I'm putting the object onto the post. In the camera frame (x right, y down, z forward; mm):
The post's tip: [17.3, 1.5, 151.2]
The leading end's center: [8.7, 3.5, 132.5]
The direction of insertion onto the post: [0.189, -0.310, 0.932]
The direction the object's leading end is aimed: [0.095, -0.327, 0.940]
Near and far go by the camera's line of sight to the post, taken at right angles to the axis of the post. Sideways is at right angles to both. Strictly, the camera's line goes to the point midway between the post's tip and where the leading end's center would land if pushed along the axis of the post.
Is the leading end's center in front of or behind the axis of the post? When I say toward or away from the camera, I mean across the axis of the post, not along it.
In front
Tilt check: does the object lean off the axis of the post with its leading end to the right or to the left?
Left
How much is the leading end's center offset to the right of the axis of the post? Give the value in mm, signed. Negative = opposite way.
-6
